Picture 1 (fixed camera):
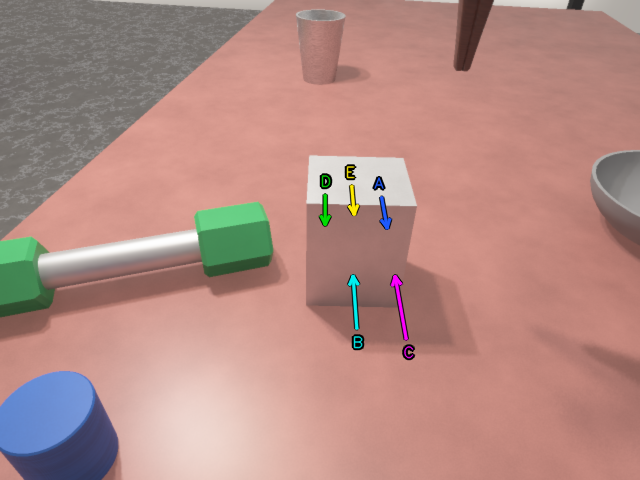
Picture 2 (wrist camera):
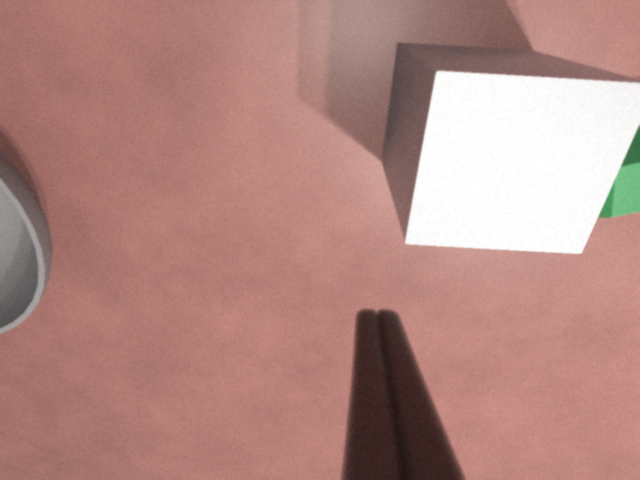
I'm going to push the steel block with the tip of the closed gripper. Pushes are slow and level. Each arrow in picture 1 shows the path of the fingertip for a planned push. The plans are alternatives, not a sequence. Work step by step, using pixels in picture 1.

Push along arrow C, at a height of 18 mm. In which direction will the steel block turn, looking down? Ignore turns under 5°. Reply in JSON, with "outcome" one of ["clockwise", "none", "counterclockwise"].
Center of mass: (354, 232)
Path: (406, 338) to (395, 276)
Looking along the push, its line passes 29 mm right of the center of mass.
Pushing on the right turns it counterclockwise.
Answer: {"outcome": "counterclockwise"}

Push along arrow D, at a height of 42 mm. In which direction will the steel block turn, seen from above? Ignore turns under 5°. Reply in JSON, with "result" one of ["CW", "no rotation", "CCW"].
Center of mass: (354, 232)
Path: (325, 195) to (325, 224)
Looking along the push, its line passes 20 mm right of the center of mass.
Pushing on the right turns it counterclockwise.
Answer: {"result": "CCW"}
